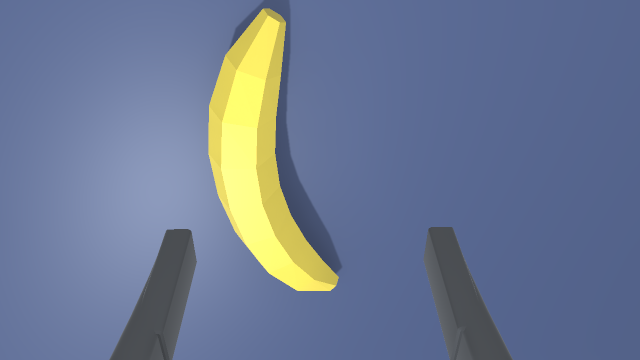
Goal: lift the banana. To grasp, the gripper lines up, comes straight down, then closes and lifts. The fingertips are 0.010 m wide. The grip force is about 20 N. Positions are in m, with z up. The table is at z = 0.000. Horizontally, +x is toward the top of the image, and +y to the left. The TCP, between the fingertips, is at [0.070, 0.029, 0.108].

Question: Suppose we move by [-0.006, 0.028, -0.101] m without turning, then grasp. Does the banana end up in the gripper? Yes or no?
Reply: Yes

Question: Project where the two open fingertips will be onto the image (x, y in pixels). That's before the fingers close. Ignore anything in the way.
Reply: [173, 102] and [316, 102]
